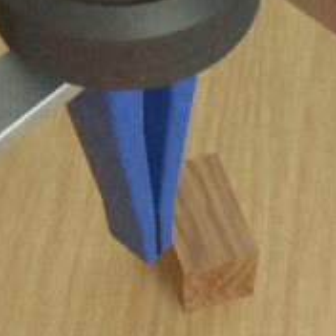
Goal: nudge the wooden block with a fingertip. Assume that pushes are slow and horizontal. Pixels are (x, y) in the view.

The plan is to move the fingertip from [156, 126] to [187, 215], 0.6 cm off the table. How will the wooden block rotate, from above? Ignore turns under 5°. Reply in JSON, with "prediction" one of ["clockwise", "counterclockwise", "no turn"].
{"prediction": "no turn"}

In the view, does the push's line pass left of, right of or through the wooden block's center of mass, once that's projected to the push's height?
Through it

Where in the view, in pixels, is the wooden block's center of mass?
[200, 234]

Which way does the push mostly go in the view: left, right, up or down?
down
